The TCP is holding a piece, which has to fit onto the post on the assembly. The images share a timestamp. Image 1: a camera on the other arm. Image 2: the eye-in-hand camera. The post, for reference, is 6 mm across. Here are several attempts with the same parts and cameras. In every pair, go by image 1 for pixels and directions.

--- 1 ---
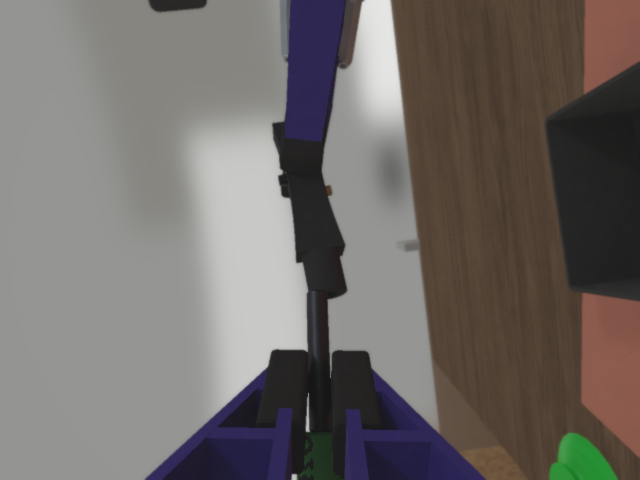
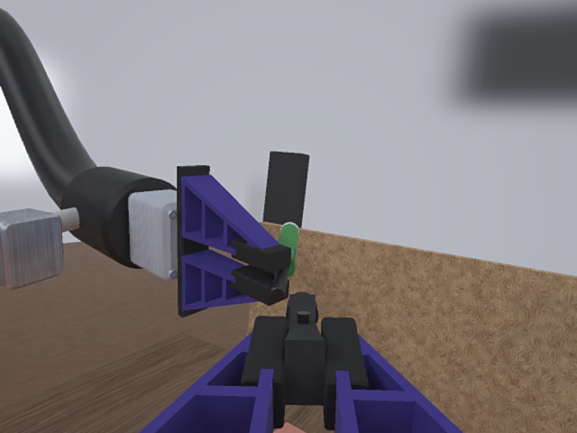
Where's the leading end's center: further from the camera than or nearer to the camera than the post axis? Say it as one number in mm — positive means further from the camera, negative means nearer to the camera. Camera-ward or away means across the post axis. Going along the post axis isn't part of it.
+10.1
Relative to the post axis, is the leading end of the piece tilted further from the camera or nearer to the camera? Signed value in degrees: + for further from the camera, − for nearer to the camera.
-0.5
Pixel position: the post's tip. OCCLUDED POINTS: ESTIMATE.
(316, 291)
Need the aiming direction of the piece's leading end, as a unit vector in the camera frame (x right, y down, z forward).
[0.19, 0.91, -0.38]
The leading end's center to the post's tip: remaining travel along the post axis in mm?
1.6 mm

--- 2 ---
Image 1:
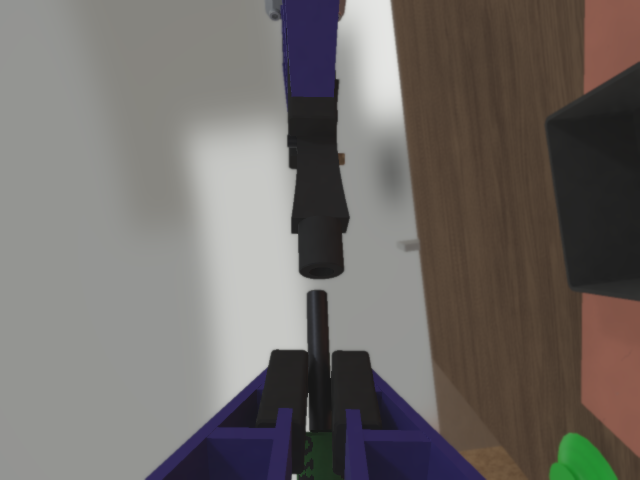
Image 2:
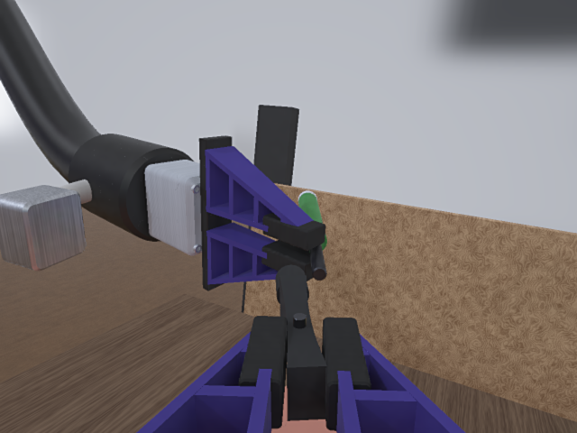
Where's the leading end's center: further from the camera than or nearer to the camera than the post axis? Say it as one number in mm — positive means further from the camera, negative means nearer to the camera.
-11.6
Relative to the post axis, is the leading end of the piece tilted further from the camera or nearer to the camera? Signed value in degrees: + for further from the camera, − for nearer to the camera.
-3.5
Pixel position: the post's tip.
(316, 291)
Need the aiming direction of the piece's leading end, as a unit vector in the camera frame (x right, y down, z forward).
[0.04, 0.90, -0.43]
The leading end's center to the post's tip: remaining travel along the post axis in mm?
2.2 mm

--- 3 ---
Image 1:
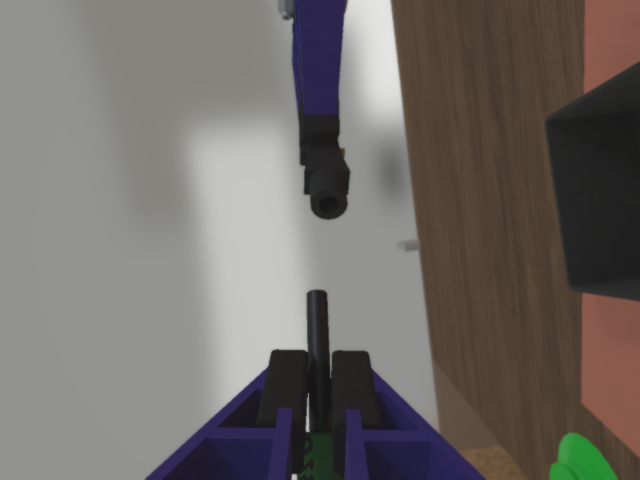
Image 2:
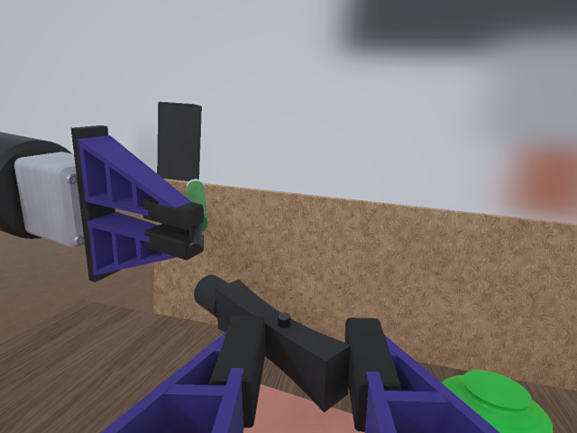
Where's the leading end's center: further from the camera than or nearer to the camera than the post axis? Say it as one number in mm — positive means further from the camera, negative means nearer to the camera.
+4.4
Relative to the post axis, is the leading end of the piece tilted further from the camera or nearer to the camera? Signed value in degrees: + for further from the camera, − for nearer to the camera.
-29.5
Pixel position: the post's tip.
(316, 291)
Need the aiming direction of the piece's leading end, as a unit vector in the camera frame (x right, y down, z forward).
[0.05, 0.62, -0.78]
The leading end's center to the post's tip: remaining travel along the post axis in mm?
29.5 mm

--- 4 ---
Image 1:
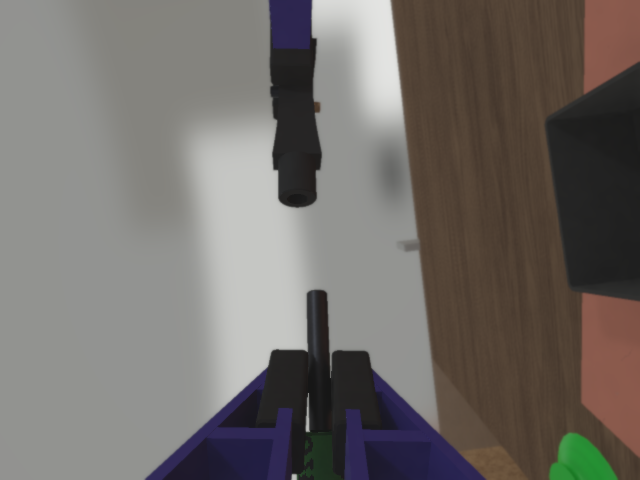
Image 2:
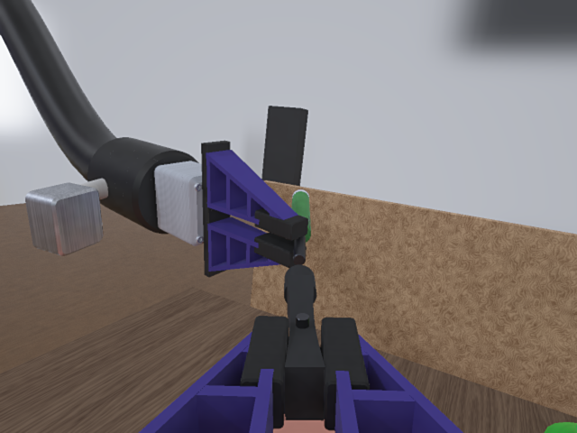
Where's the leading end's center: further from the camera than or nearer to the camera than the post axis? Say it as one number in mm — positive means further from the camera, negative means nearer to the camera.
+0.1
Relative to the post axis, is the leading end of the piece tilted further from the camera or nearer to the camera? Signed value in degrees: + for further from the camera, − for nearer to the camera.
-1.6
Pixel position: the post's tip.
(316, 291)
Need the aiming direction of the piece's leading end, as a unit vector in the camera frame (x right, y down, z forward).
[0.03, 0.92, -0.40]
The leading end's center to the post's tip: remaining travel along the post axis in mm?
29.7 mm

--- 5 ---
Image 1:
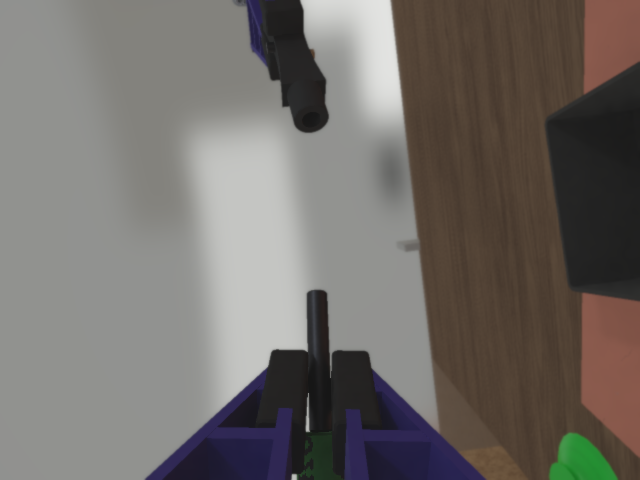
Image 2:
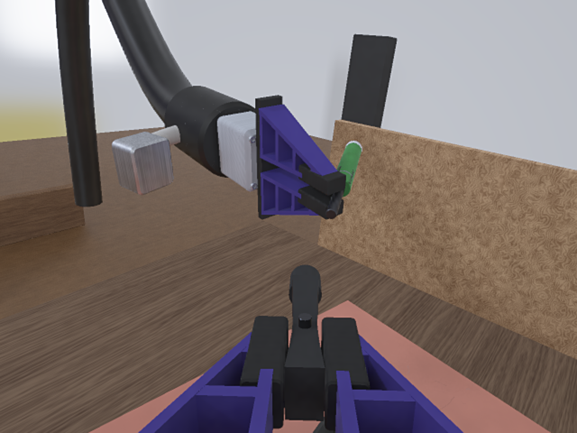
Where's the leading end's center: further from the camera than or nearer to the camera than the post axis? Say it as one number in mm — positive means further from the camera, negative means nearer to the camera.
-1.3
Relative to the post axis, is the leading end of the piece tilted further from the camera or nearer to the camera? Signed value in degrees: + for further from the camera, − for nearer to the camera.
-11.3
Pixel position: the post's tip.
(316, 291)
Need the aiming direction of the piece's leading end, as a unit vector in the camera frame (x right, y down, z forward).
[0.21, 0.82, -0.54]
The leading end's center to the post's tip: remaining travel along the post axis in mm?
58.3 mm
